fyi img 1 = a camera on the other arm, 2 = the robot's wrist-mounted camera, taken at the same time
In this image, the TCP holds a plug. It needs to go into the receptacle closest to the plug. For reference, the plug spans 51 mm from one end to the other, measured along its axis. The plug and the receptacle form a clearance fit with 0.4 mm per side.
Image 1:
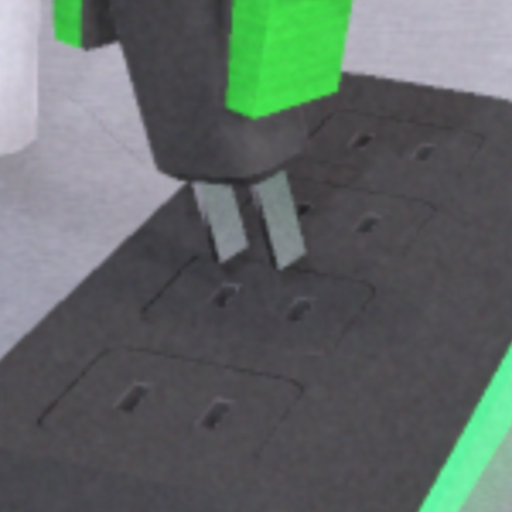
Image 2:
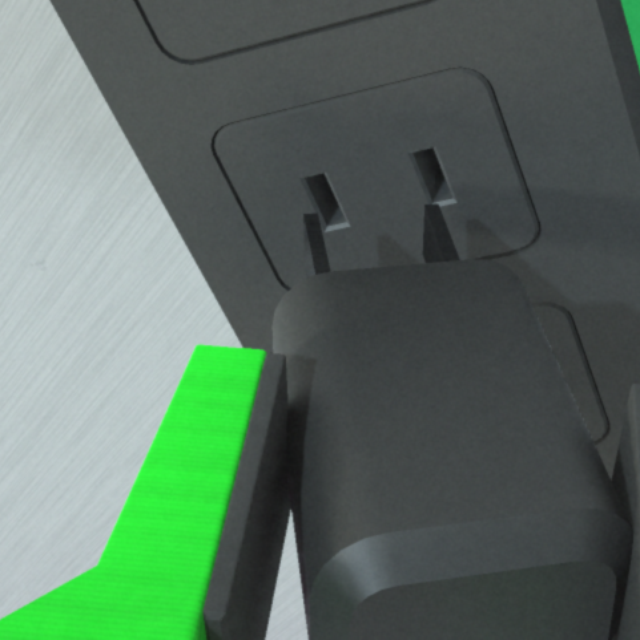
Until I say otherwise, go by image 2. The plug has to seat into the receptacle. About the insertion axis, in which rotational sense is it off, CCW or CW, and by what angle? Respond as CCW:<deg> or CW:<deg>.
CW:21
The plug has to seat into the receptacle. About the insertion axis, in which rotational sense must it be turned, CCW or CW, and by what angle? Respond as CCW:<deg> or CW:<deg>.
CCW:21
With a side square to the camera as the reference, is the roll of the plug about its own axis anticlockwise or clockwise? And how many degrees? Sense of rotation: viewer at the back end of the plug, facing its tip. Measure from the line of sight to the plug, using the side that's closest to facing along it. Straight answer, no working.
clockwise, 14°
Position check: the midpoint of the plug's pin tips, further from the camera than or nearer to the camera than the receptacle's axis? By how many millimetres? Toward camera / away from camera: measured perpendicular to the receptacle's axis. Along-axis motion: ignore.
0 mm
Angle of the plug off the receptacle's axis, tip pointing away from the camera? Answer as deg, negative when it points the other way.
+7
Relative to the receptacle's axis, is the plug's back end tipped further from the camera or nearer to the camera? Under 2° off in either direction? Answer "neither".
nearer
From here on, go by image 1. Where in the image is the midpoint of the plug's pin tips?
(260, 259)
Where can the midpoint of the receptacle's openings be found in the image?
(260, 301)
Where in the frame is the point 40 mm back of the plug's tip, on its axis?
(195, 19)
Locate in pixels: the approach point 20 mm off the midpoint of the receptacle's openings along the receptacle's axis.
(262, 189)
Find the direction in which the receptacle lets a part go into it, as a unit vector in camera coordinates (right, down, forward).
[-0.10, 0.89, 0.44]
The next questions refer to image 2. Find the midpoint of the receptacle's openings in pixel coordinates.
(378, 190)
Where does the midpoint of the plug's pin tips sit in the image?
(370, 232)
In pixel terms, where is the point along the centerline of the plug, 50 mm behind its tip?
(481, 624)
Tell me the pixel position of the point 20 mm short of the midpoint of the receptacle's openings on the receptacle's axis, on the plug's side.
(358, 313)
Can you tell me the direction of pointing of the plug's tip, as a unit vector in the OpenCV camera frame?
[-0.20, -0.48, 0.86]
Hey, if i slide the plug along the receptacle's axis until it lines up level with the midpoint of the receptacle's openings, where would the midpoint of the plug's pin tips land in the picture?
(377, 188)
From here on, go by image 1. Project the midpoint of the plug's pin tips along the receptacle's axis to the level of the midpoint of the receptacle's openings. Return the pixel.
(259, 302)
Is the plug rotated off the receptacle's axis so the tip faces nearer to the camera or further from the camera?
nearer
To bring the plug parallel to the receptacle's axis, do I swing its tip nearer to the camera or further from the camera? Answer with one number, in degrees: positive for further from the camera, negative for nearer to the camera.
+6
